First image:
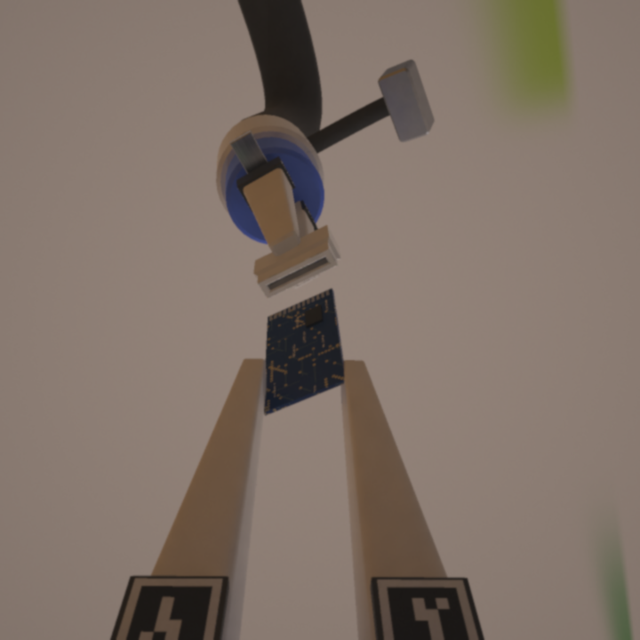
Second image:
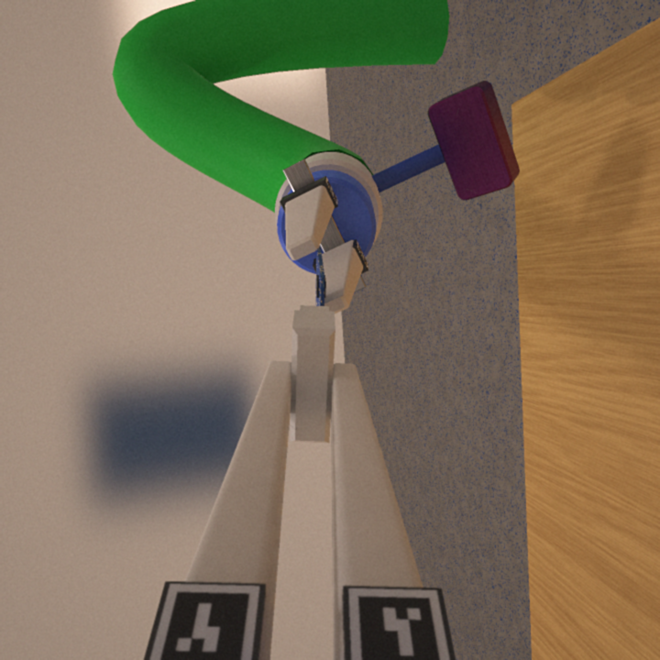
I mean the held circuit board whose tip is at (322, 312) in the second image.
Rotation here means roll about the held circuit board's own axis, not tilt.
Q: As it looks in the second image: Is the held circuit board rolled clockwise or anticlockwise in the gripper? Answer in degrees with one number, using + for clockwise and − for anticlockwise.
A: 28
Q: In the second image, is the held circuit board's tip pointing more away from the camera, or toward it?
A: Toward
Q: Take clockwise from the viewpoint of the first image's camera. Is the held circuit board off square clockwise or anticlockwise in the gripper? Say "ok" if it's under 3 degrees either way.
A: Anticlockwise
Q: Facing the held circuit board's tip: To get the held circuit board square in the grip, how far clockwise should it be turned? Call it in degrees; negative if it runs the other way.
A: -28
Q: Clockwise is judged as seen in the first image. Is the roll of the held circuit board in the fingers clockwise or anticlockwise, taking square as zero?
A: Anticlockwise
